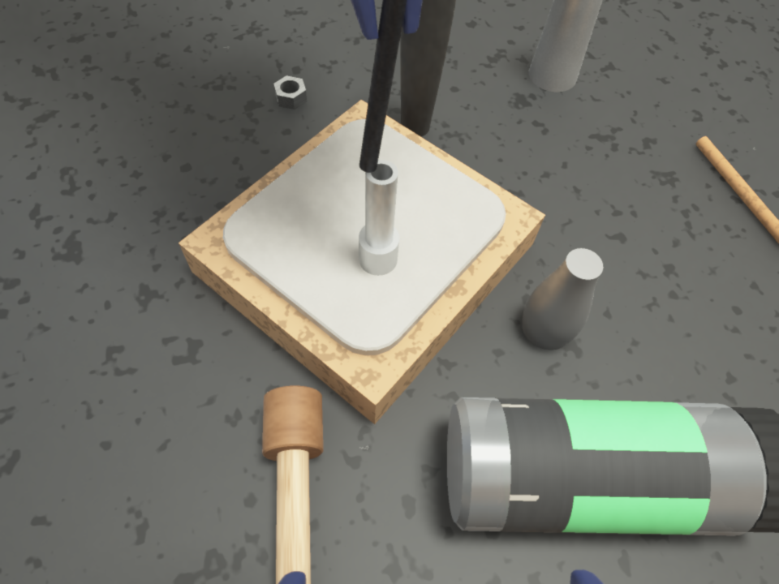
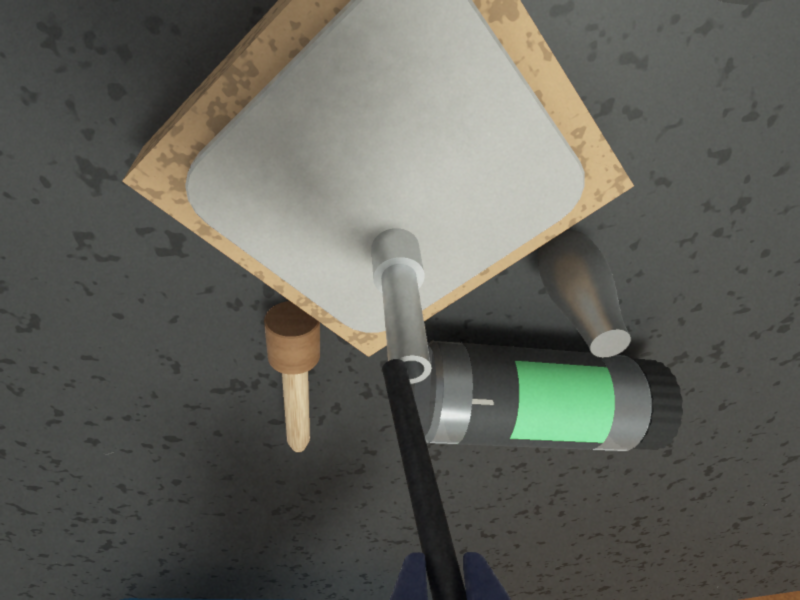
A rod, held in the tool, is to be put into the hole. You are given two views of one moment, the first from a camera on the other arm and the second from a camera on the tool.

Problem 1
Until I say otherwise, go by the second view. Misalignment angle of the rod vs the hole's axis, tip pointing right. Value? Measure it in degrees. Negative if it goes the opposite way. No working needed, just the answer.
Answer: -6

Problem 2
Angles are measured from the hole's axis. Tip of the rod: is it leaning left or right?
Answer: Left.

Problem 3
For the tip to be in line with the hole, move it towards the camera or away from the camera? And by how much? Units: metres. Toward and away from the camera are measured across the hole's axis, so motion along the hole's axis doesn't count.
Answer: away, 0.0023 m

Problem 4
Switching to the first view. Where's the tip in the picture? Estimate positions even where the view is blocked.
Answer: (367, 166)

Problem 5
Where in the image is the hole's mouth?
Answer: (381, 172)

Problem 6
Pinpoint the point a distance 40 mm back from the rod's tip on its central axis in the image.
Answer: (388, 36)

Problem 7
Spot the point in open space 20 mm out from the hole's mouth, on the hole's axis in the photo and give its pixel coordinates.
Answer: (384, 116)

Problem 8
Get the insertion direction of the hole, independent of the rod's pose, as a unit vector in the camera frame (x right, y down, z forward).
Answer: [-0.04, 0.50, 0.86]

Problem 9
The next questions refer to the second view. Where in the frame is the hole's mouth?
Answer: (410, 370)

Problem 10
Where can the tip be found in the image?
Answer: (393, 366)

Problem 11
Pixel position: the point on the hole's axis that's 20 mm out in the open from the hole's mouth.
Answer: (420, 453)

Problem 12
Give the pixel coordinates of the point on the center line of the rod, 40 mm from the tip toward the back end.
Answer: (440, 561)

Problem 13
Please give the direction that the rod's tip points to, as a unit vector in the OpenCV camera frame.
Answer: [-0.19, -0.65, 0.74]

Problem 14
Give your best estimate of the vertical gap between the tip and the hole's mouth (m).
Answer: 0.0004 m

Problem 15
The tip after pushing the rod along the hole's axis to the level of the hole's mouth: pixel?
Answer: (393, 364)

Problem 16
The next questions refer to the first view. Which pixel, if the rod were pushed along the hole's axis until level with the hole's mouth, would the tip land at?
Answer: (367, 167)
